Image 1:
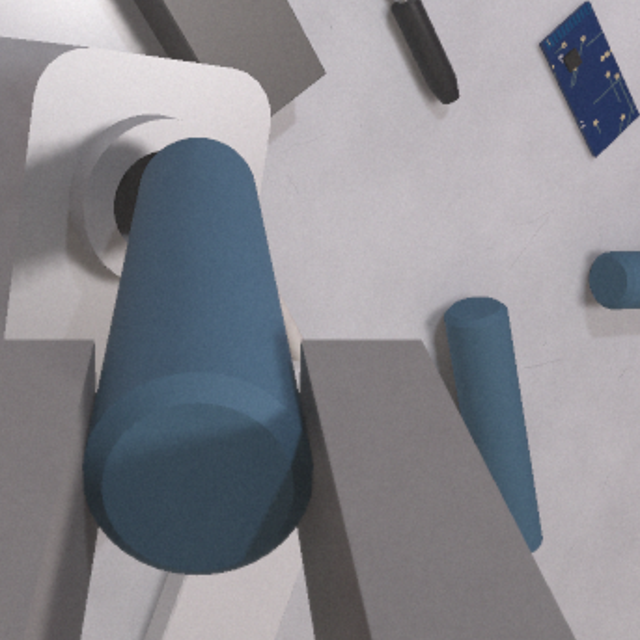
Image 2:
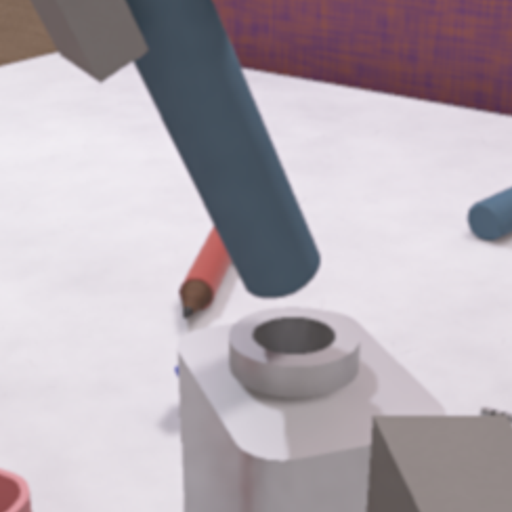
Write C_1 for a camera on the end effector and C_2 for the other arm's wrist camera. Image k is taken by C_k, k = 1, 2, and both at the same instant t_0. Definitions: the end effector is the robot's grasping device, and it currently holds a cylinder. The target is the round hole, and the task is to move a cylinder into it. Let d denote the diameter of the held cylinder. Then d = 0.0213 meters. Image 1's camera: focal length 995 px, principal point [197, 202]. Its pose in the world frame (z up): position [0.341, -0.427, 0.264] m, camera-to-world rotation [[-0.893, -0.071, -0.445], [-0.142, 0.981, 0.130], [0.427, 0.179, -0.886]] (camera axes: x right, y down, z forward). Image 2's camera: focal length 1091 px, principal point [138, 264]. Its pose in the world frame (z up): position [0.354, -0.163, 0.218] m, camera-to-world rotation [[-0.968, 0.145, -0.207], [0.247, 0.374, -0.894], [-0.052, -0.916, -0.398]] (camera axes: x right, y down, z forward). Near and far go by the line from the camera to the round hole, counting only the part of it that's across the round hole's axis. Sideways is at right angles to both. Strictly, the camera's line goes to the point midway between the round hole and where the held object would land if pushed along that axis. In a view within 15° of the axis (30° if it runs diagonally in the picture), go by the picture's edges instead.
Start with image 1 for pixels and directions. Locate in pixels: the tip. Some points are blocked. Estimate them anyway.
[197, 191]

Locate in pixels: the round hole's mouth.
[164, 203]

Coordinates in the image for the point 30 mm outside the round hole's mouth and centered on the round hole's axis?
[234, 235]

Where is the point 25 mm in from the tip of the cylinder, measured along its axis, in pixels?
[197, 234]

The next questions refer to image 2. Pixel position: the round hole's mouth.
[293, 335]

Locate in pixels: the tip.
[283, 274]

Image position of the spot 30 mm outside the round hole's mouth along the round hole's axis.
[294, 227]

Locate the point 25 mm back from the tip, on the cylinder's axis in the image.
[250, 203]

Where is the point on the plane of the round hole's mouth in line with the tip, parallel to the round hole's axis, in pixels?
[283, 327]

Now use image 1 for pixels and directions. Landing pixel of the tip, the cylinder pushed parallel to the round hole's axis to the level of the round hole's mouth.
[164, 178]

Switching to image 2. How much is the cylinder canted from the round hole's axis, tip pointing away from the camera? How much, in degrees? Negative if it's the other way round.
+18

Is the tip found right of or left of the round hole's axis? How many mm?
Left, 3 mm

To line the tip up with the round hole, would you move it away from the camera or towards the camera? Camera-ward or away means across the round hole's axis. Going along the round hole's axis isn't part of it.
Towards

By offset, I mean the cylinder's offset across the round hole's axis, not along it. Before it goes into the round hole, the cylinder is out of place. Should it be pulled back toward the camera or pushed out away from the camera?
Pulled back

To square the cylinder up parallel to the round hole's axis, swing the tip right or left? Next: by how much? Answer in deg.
Left, 19 degrees

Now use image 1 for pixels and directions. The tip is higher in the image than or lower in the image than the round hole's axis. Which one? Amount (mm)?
Higher, 5 mm

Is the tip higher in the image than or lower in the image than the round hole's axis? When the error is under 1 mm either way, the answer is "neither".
Higher
